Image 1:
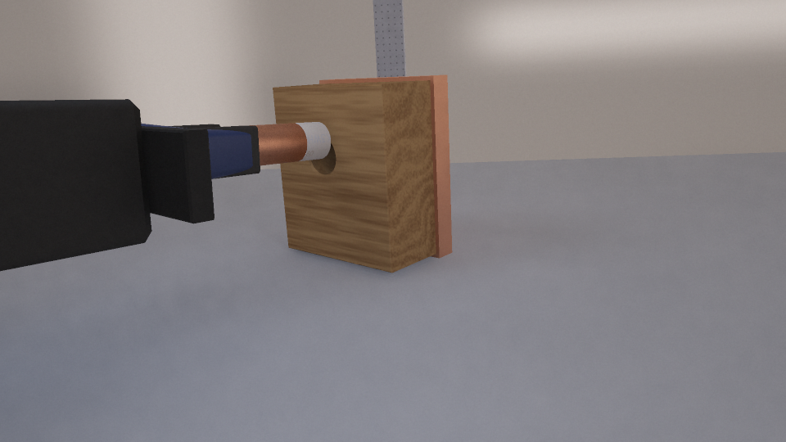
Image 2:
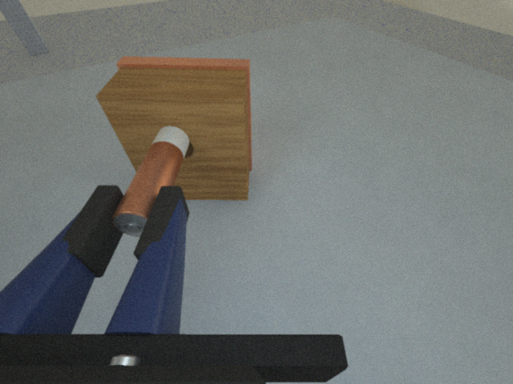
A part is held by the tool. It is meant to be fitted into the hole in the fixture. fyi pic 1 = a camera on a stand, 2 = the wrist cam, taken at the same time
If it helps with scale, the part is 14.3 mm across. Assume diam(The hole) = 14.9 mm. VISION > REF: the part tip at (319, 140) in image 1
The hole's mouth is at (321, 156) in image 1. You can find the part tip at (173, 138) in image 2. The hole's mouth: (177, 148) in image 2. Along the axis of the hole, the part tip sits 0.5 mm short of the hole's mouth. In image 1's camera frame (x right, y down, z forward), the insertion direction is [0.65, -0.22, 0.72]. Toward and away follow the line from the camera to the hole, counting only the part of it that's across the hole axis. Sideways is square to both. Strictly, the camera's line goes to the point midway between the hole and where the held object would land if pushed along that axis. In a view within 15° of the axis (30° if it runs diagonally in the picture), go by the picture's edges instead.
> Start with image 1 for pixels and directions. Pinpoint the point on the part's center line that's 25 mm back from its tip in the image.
(266, 144)
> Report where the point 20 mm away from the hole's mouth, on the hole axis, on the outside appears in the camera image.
(281, 164)
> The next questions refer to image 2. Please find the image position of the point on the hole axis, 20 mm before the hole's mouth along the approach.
(166, 177)
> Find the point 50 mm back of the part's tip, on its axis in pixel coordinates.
(134, 226)
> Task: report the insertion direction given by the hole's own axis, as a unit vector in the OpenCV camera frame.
[-0.01, -0.75, 0.66]
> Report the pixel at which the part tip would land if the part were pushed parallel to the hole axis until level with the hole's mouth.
(174, 138)
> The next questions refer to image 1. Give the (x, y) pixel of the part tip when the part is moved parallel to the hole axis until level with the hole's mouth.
(320, 140)
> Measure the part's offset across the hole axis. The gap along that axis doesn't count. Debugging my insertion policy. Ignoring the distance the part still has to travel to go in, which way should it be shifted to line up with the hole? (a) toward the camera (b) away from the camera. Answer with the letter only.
b
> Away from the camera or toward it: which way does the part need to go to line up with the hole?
away
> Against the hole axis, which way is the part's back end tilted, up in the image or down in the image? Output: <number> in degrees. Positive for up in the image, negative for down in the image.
3
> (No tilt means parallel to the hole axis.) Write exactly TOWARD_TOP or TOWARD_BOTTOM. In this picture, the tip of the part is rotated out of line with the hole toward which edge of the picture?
TOWARD_BOTTOM
